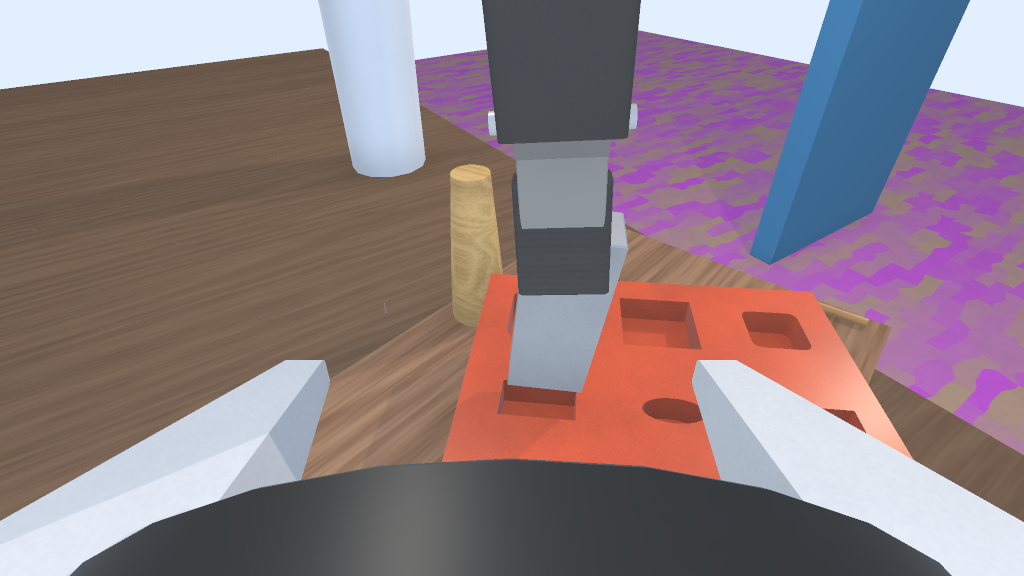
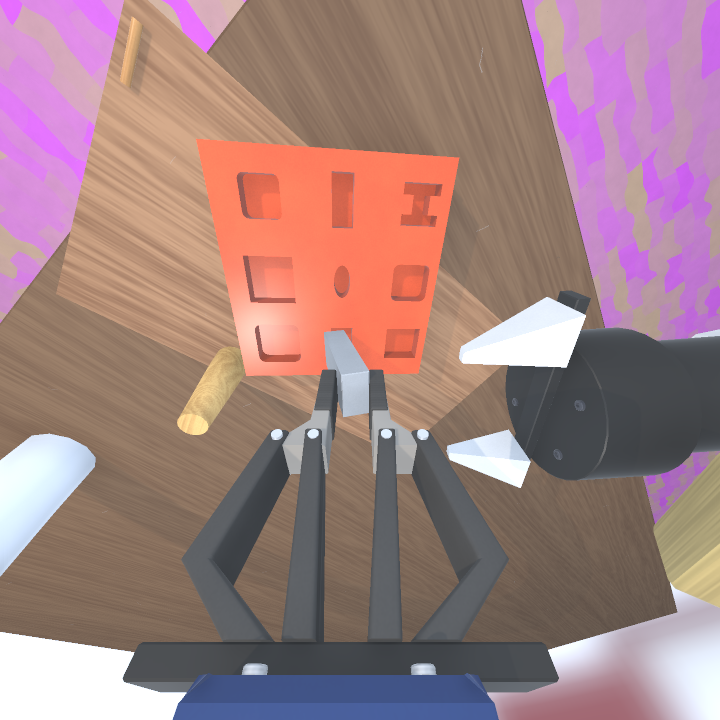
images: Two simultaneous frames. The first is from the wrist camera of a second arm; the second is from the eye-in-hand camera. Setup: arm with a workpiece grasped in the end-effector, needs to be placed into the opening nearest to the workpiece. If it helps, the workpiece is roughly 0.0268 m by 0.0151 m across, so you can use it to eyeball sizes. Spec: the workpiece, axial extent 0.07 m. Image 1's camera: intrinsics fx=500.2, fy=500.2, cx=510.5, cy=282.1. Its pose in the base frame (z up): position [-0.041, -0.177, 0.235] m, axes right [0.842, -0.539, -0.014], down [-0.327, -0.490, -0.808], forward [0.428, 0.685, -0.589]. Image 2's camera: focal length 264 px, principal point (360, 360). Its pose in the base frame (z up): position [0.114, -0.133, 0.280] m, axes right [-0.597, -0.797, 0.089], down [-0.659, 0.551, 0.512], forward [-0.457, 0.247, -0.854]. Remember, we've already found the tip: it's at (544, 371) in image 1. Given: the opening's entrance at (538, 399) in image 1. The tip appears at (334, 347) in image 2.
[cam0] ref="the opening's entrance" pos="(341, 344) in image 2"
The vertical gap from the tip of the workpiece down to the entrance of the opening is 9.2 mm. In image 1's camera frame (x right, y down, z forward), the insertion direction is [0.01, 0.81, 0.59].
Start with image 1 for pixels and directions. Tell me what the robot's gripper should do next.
Swing the workpiece's tail end 6° to the left and 9° further from the camera, pivoting on its tip. Turn it 3° clockwise, as seen from its tail end. Shift the workpiece 2.2 mm to the left and 5.3 mm nearer to the camera. Then slide it straight in.

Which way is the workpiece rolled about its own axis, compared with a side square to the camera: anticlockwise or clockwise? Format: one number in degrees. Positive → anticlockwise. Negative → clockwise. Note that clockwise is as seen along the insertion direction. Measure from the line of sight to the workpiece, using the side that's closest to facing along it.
9

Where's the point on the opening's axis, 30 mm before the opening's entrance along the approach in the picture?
(539, 339)

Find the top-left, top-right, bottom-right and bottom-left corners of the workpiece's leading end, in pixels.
(511, 352), (579, 359), (579, 392), (508, 384)

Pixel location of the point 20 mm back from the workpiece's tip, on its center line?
(552, 338)

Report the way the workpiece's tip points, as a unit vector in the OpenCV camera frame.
[-0.08, 0.70, 0.71]

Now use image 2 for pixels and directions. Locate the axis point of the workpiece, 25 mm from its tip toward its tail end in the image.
(340, 360)

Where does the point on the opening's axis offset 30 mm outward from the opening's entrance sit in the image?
(342, 363)

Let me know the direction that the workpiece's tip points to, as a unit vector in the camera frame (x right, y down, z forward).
[-0.25, -0.41, 0.88]

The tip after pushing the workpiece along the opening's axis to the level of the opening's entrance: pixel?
(334, 341)

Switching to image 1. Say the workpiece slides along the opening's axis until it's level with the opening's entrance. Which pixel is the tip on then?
(544, 388)

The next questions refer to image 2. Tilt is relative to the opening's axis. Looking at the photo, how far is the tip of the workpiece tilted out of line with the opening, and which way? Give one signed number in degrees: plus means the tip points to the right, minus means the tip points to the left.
-9°

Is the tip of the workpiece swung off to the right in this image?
No.

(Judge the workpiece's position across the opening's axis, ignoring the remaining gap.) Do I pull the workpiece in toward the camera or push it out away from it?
Push it out away from the camera, 2.1 mm.
